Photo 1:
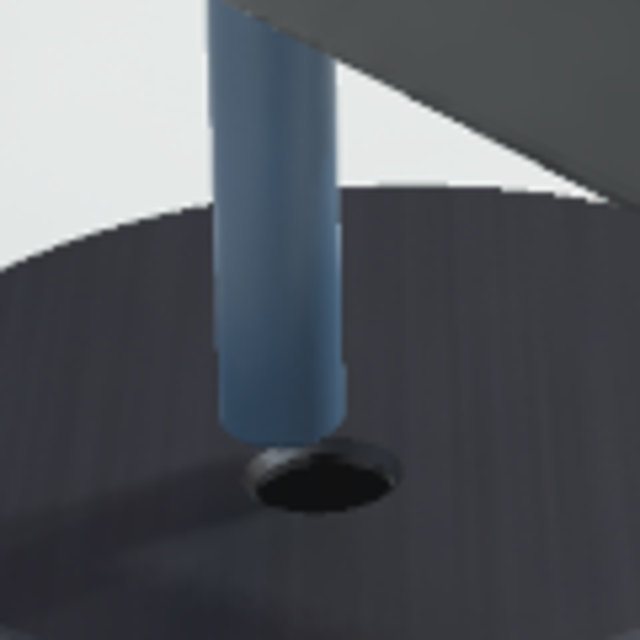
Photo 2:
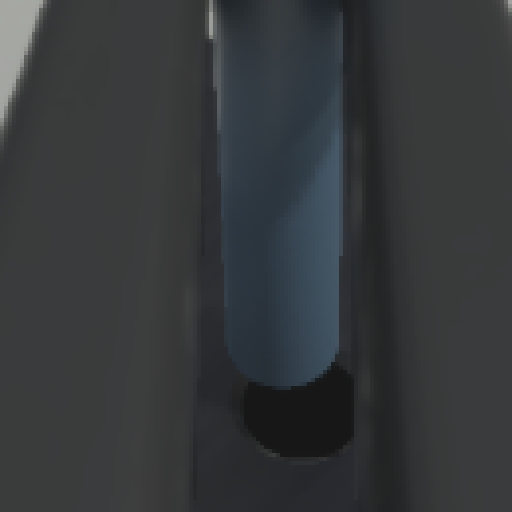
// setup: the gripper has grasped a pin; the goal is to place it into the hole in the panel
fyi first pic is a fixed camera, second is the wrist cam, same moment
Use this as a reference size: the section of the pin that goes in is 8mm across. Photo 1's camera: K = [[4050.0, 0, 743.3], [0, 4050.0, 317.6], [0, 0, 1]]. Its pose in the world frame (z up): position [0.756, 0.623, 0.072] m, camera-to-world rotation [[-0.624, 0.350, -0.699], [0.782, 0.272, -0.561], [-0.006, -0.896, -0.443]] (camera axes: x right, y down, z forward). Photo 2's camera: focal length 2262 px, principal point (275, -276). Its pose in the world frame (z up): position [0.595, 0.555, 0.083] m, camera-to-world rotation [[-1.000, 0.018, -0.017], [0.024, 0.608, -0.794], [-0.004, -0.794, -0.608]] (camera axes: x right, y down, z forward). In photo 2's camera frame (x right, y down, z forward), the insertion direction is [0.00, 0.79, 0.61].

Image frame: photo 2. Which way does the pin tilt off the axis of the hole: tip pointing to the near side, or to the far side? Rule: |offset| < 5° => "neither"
neither

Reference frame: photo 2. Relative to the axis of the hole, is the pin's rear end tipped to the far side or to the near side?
Near side

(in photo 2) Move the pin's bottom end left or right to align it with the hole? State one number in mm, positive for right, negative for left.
+1.4

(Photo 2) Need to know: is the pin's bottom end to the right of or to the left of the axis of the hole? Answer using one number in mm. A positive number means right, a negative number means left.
-1.4

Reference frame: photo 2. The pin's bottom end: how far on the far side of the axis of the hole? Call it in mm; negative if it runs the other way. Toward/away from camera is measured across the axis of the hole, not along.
+2.1

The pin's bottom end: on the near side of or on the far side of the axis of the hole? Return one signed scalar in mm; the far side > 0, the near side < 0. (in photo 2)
+2.1
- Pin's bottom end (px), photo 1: (281, 422)
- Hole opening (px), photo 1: (323, 474)
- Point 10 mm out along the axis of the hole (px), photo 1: (315, 338)
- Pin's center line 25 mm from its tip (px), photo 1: (272, 75)
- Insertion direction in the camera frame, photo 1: [0.01, 0.90, 0.44]
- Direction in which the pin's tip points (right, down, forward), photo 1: [-0.03, 0.88, 0.48]
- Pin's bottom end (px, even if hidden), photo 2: (283, 343)
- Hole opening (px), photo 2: (303, 400)
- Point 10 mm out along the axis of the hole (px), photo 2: (303, 311)
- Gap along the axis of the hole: 3.8 mm
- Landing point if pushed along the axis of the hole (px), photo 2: (283, 375)
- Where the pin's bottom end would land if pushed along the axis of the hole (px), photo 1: (285, 473)
